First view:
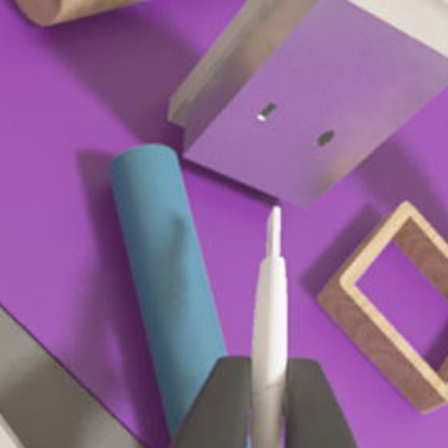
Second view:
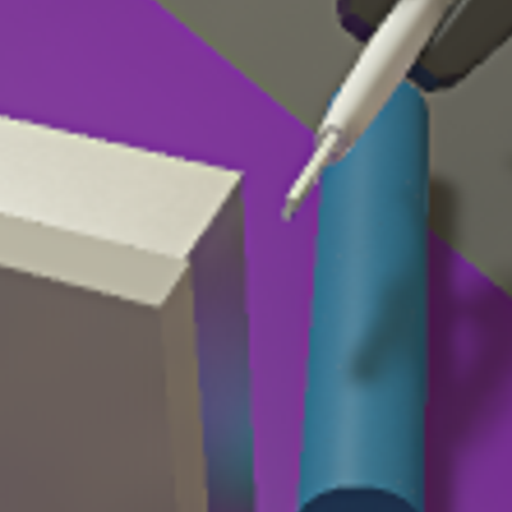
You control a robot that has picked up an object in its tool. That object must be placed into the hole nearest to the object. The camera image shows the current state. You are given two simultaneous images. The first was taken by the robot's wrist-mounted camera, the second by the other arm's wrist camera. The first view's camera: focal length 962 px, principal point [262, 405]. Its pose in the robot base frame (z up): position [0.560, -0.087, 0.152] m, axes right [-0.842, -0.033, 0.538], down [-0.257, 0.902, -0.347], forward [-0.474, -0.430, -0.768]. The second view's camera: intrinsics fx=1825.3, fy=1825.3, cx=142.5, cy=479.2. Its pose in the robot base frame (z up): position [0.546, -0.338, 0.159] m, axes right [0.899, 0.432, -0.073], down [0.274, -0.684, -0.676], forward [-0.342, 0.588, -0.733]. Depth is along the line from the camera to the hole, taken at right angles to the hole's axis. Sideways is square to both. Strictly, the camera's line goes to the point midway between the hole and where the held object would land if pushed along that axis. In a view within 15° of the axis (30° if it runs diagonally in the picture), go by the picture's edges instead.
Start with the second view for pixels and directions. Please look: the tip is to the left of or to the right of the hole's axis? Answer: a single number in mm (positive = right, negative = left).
-1.5
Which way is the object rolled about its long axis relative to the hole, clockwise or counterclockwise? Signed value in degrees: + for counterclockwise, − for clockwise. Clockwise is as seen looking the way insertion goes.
16
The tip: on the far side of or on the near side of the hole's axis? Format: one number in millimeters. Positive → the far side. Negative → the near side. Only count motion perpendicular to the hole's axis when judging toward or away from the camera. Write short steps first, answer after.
The second view: tip at [288, 208], hole at [185, 397]
The first view: tip at [274, 213], hole at [267, 111]
Let g be the gap along the axis, d the offset away from the second view's camera, and s the offset to the right in the second view
s ≈ -1.5 mm
In the second view it looks 23.4 mm out along the axis: 0.78 g - 0.63 d = 23.4
In the first view it looks 17.6 mm out along the axis: 0.74 g + 0.67 d - 0.07 s = 17.6
Solving: g = 27.0 mm, d = -3.7 mm
Answer: -3.7
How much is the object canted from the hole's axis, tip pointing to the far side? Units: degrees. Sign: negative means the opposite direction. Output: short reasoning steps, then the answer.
Tip at [288, 208]
30 mm back along its center line: [392, 51]
If it were straight, that would be at [386, 57]
The difference has a component of 9.1 px to the near side
At about 6.81 px/mm, that's 9.1 / 6.81 = 1.3 mm
Its tail end leans asin(1.3 / 30) = 2° that way, so its tip points to the far side
Answer: 2
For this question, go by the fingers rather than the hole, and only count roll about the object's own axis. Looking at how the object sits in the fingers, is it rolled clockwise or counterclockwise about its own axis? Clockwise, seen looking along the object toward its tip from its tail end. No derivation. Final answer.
Clockwise
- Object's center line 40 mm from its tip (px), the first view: [266, 407]
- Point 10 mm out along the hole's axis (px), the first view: [266, 151]
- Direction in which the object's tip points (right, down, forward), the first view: [0.04, -0.88, 0.47]
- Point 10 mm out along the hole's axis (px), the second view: [225, 334]
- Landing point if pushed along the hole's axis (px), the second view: [184, 369]
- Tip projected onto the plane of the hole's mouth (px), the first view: [277, 99]
